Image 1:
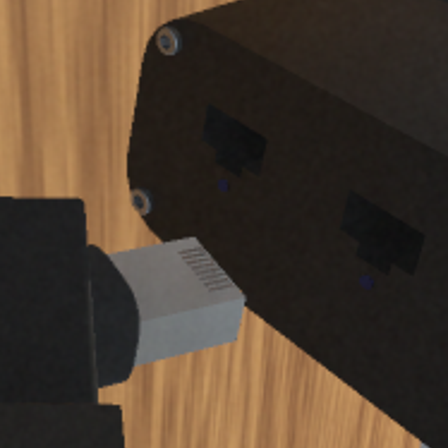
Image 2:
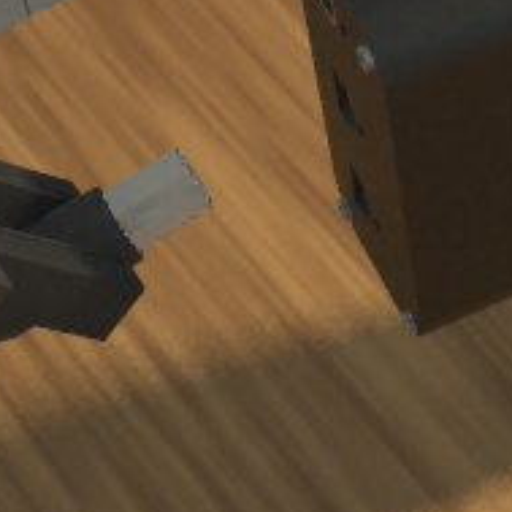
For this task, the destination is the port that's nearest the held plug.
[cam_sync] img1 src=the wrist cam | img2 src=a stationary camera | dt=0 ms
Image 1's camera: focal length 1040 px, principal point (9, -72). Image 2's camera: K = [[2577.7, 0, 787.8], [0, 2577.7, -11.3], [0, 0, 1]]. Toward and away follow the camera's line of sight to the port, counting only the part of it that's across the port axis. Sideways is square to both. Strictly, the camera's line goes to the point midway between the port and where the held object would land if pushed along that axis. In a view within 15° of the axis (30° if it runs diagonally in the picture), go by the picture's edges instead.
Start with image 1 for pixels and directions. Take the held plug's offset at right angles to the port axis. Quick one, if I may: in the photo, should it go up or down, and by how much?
Down, 4 mm

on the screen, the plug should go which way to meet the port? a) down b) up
a

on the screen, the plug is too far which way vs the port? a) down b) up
b

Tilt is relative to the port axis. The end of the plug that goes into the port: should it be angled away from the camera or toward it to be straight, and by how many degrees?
Away from the camera, 9°

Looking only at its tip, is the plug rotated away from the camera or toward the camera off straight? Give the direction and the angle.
Toward the camera, 9°

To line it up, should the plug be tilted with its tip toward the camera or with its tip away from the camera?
Tilt it 9° with its tip away from the camera.

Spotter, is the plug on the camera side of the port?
No

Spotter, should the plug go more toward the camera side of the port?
Yes

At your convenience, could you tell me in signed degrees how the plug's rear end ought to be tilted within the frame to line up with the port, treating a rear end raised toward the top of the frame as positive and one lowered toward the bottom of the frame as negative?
-13°
